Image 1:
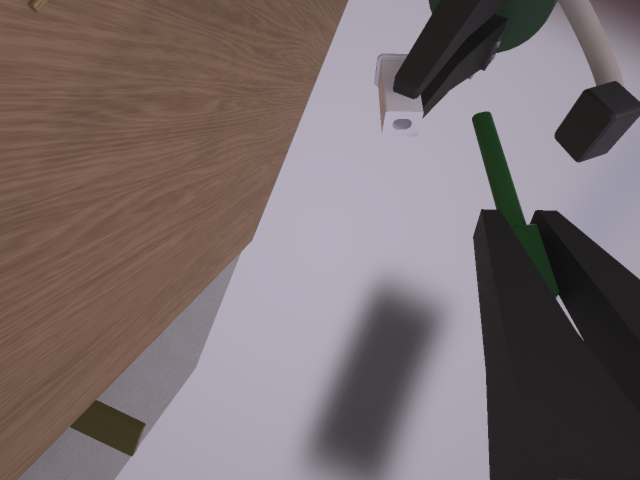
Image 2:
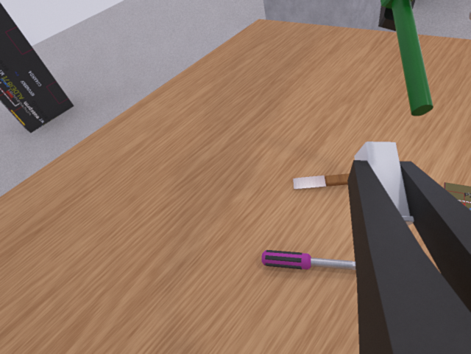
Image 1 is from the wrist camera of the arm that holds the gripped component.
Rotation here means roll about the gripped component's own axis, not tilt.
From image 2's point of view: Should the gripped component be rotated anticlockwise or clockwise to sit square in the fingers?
anticlockwise
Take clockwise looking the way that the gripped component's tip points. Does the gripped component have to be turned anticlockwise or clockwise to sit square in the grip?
clockwise
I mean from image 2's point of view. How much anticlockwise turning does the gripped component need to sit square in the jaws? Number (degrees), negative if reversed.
17
